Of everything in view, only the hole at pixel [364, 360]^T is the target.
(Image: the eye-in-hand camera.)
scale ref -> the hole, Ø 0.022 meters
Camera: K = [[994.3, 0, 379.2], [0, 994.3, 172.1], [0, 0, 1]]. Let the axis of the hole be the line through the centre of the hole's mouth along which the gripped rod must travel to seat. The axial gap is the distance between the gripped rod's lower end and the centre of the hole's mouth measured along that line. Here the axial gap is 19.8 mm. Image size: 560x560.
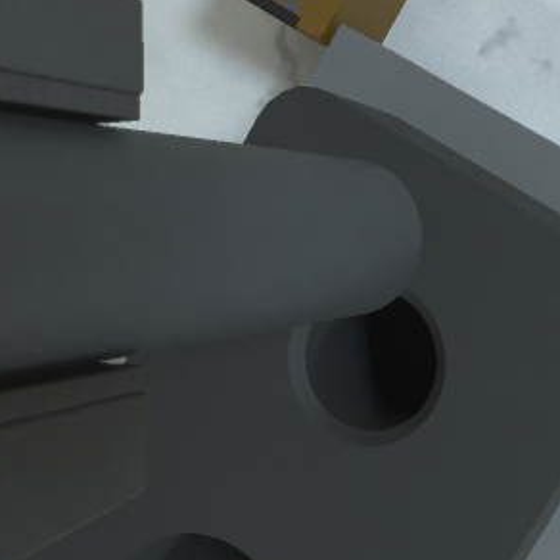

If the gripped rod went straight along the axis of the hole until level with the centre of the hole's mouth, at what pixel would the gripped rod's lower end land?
[406, 238]

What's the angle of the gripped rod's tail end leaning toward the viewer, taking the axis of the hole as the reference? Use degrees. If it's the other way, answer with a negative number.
-4

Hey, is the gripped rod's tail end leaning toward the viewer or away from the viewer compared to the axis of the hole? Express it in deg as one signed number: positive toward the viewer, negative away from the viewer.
-4

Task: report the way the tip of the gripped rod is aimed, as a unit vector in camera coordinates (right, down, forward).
[0.43, 0.05, 0.90]

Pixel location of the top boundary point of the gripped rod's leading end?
[348, 176]

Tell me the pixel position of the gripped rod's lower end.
[356, 236]

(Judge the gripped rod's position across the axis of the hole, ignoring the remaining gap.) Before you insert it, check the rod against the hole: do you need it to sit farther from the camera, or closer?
Farther

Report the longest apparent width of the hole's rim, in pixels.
145 px

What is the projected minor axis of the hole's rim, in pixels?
131 px
